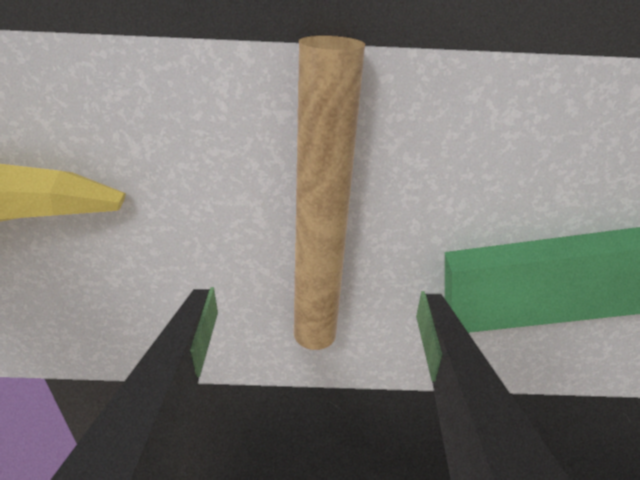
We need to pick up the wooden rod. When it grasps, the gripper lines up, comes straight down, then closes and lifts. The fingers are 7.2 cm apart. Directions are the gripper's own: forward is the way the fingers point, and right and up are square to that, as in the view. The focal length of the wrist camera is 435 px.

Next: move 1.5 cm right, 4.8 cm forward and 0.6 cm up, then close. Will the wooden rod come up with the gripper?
Yes

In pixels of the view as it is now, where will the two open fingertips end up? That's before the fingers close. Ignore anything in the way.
[271, 216] and [435, 219]

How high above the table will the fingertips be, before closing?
0.9 cm

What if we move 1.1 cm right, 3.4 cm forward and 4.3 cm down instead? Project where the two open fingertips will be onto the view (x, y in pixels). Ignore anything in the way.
[264, 317] and [415, 320]

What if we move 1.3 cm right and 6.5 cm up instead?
[234, 121] and [500, 127]
